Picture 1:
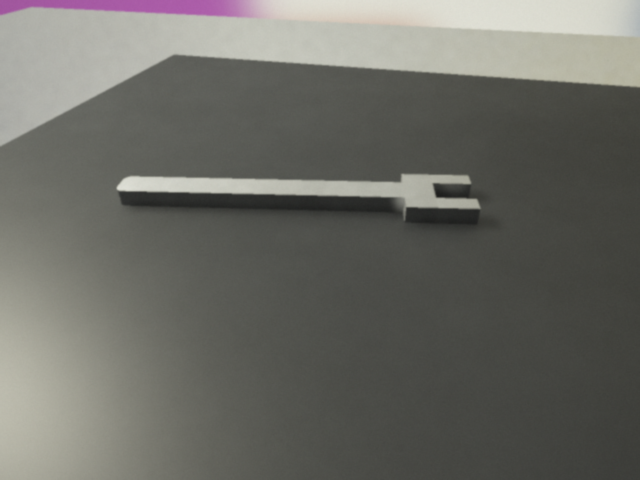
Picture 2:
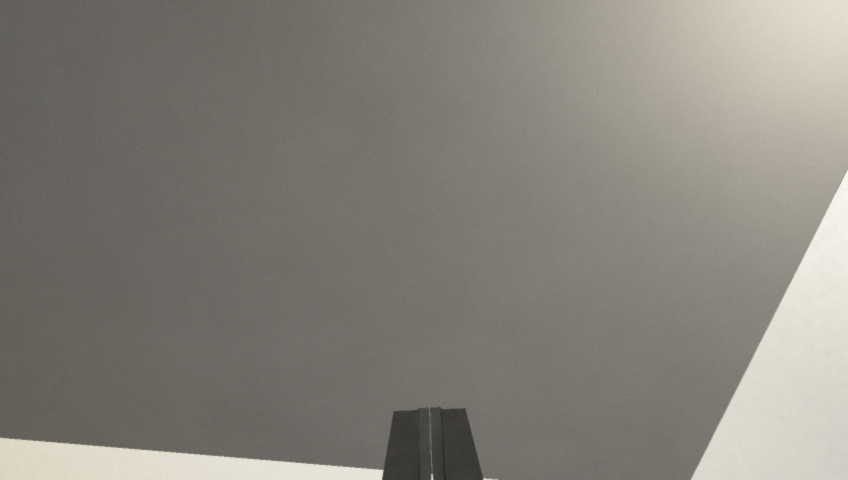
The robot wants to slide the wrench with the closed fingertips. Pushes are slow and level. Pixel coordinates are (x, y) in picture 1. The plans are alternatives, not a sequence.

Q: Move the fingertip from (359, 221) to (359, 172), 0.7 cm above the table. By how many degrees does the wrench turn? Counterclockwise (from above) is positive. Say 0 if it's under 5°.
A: 21

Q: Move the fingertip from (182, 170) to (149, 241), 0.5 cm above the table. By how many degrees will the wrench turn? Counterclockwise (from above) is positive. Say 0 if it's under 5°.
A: 28

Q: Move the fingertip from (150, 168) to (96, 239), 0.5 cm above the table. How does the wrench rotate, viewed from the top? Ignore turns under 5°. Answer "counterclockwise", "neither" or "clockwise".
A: counterclockwise

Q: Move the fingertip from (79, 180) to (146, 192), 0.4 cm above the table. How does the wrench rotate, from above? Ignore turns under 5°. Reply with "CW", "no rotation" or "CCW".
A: no rotation
